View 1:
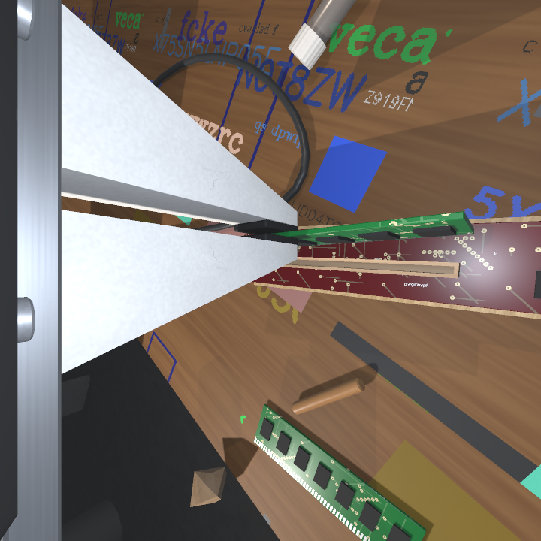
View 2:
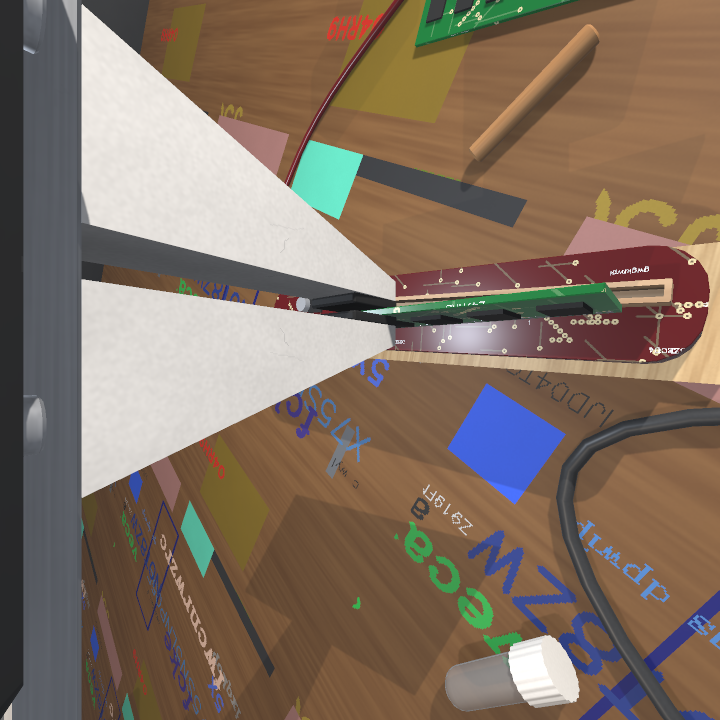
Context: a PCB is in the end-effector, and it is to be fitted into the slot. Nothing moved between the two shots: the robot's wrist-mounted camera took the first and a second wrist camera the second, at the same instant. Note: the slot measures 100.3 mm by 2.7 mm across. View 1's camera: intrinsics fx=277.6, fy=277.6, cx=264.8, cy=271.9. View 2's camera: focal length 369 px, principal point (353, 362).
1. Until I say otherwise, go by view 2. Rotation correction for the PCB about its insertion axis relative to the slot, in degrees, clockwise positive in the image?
+4
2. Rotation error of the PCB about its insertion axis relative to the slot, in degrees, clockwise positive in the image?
-4
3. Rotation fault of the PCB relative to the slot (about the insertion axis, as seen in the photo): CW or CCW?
CCW
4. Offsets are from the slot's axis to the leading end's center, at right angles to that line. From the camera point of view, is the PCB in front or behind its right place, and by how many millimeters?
Behind, 3.5 mm
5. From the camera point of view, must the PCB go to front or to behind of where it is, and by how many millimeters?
To front, 3.5 mm
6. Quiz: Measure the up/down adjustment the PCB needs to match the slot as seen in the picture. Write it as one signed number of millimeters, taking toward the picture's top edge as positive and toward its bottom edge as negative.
+9.5 mm
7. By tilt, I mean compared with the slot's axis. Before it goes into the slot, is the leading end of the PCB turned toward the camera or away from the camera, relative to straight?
away
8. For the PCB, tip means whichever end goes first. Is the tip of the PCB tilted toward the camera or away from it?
away
